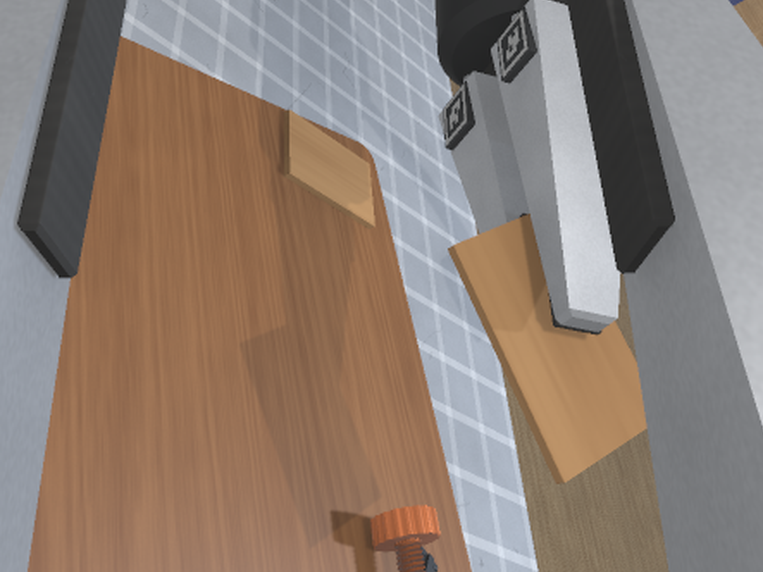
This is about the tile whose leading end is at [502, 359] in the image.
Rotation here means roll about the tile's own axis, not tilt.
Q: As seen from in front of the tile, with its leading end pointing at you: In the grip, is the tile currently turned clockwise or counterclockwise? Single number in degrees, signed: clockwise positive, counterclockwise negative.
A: +8

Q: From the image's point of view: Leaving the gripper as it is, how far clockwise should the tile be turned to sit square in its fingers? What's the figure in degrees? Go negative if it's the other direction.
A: -8

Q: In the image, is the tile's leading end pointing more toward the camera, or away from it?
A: Toward
